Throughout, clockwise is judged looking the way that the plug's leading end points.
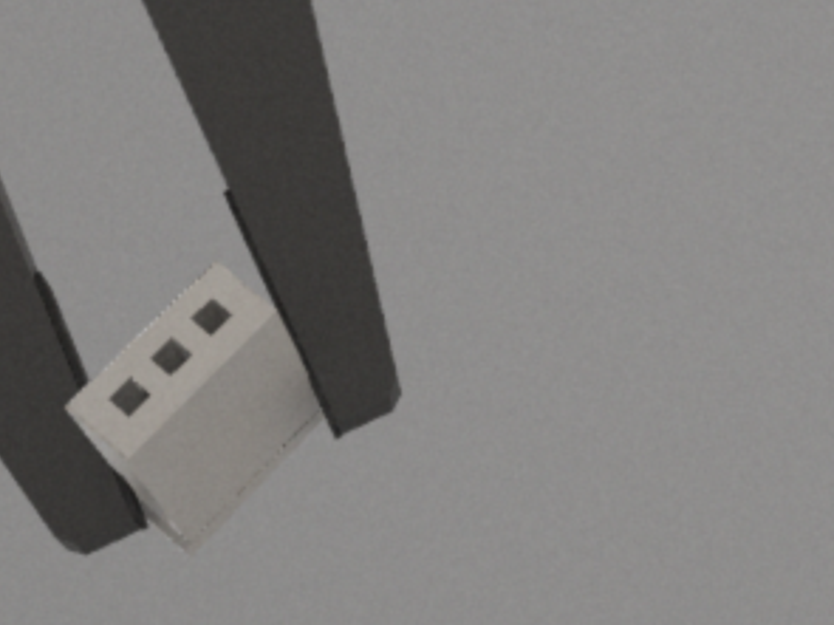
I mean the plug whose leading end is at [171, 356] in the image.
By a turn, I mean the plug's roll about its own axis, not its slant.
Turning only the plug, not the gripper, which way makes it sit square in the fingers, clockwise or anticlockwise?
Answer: Anticlockwise
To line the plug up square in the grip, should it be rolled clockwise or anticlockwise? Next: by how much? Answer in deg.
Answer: 23° anticlockwise
